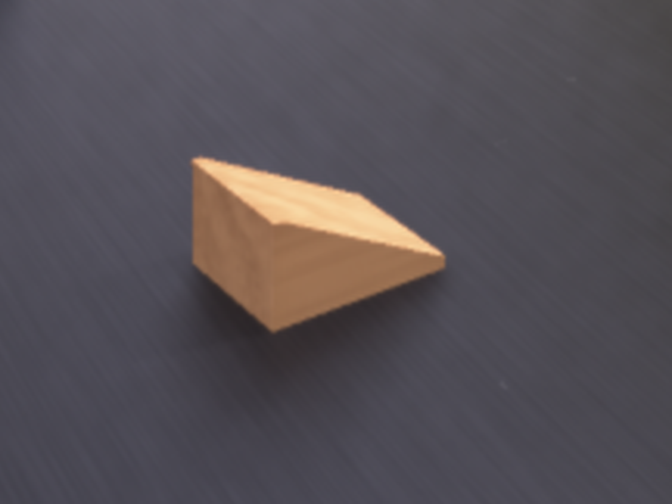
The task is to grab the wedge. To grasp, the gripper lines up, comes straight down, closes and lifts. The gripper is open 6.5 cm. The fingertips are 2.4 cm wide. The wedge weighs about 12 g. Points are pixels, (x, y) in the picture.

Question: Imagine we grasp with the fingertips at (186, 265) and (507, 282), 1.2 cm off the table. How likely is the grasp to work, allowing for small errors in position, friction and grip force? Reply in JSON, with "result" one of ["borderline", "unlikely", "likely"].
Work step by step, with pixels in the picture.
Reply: Way in: clear.
The fingers overlap it by 1.4 cm from their tips.
They meet a corner or a slope.
That's too steep for friction to hold.
Answer: {"result": "unlikely"}
